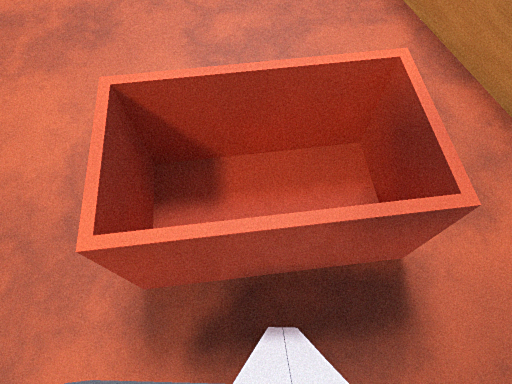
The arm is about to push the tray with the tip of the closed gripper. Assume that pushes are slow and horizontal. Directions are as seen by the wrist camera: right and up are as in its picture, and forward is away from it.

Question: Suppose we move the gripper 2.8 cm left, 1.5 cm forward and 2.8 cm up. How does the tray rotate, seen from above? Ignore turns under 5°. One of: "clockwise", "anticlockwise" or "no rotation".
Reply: clockwise
